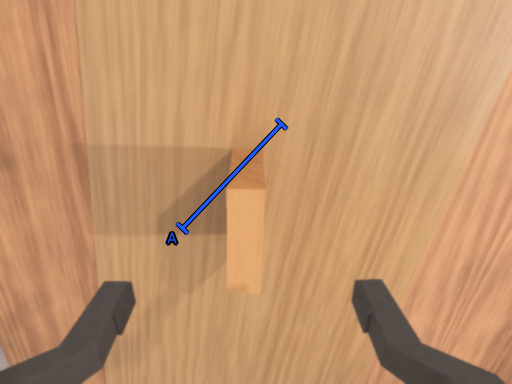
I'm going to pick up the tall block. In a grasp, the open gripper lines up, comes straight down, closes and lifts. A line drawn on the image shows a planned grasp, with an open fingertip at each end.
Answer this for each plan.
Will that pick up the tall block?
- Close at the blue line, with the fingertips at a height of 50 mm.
No
